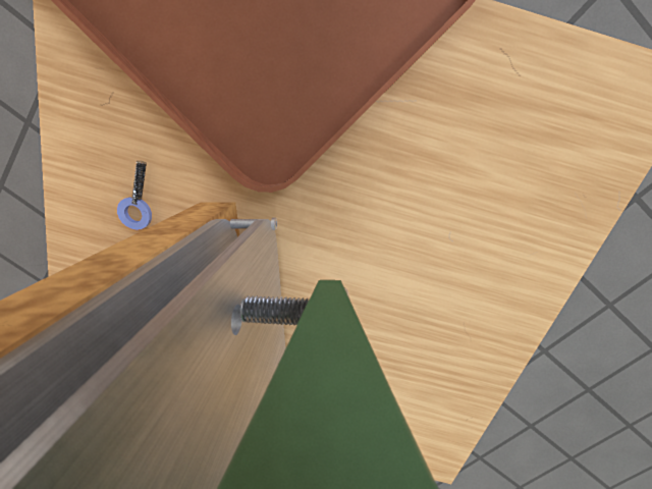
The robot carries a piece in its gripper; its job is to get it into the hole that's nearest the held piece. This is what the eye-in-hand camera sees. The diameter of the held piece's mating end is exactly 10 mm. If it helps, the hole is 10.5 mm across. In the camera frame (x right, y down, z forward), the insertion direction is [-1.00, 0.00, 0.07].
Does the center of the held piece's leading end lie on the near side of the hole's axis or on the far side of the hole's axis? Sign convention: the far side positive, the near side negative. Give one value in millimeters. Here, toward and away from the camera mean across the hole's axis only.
6
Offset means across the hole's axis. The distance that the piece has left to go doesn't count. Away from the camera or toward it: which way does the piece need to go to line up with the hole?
toward
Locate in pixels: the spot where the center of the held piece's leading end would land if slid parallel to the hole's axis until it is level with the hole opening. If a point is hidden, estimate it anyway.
(243, 308)
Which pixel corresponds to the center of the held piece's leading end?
(245, 309)
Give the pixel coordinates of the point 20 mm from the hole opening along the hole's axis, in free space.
(294, 320)
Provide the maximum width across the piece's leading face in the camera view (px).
27 px
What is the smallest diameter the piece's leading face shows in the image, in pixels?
12 px
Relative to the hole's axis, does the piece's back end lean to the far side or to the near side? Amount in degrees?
near side, 8.4°
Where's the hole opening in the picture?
(237, 319)
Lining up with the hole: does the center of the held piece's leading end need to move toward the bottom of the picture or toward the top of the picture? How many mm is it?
down, 4 mm
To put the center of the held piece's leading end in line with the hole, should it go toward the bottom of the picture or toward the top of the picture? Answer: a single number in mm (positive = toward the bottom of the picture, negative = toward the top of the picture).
4
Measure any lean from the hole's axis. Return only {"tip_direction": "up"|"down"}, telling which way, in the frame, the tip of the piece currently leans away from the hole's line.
{"tip_direction": "up"}
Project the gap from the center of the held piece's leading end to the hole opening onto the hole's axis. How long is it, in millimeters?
1 mm
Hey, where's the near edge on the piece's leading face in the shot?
(239, 308)
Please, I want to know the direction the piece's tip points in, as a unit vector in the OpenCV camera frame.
[-0.98, 0.00, 0.21]
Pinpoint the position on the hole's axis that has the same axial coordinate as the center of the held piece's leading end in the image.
(239, 319)
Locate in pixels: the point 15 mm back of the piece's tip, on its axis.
(284, 310)
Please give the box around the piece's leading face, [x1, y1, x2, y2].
[239, 295, 251, 322]
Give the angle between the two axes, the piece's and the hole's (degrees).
8.5°
